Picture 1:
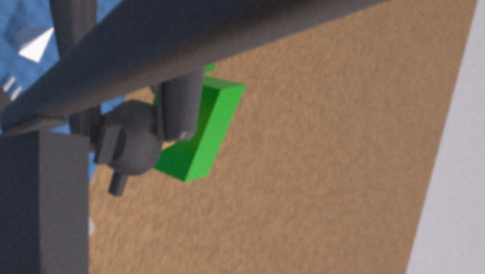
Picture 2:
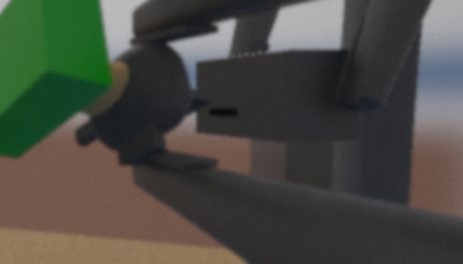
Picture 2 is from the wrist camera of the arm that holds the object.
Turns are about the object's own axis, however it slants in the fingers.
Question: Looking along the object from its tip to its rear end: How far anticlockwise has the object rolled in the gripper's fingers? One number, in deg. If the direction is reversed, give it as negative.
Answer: -26
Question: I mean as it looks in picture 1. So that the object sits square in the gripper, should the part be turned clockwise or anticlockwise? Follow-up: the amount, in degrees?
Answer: anticlockwise, 26°
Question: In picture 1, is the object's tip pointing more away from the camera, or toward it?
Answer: toward
